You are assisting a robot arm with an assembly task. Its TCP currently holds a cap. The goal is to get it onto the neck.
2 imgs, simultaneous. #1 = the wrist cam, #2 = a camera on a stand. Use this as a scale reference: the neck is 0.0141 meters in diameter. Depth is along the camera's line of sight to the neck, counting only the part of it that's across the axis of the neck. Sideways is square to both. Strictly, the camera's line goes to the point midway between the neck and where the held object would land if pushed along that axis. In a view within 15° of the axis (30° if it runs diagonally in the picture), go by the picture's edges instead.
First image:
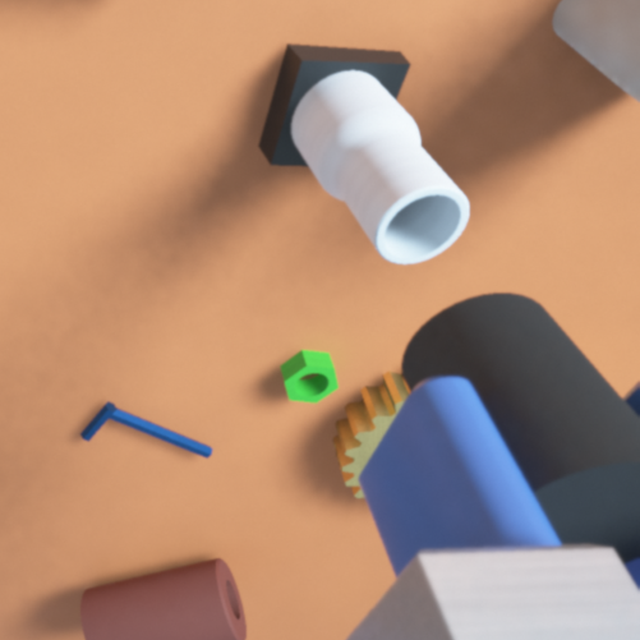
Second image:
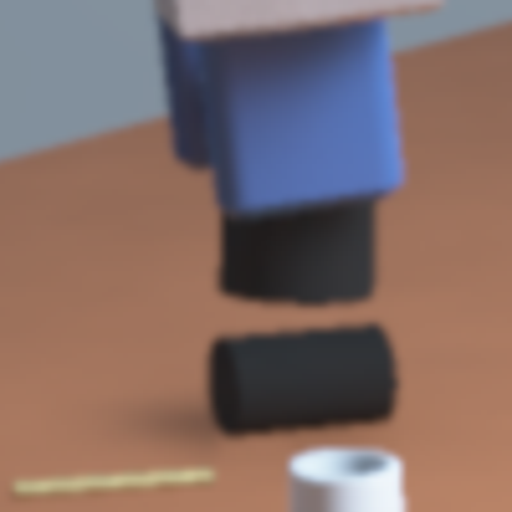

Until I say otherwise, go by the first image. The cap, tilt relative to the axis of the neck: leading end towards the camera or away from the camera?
away
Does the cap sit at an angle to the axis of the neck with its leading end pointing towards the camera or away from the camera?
away
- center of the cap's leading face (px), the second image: (296, 294)
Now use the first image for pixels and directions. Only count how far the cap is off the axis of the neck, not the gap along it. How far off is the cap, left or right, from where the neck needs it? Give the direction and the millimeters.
4.0 mm left
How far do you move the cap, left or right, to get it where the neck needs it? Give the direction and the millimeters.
4.0 mm right
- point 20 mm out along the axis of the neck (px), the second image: (341, 313)
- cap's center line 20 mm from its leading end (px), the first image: (541, 449)
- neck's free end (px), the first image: (422, 227)
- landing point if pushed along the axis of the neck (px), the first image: (409, 257)
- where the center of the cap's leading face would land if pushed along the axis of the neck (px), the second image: (300, 468)
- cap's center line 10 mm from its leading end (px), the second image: (298, 215)
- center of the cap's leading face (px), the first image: (473, 349)
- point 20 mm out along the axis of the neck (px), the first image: (481, 305)
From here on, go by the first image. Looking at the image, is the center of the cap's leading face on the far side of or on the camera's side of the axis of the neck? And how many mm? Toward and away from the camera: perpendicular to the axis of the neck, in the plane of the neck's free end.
4.0 mm to the far side
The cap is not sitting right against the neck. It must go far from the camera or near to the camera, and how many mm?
Near to the camera, by 4.0 mm.
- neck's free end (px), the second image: (344, 464)
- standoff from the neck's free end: 22.9 mm
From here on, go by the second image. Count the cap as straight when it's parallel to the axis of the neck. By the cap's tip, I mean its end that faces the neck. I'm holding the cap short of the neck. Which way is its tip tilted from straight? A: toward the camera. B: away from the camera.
A
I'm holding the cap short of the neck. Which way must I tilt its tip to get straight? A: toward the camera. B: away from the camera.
B
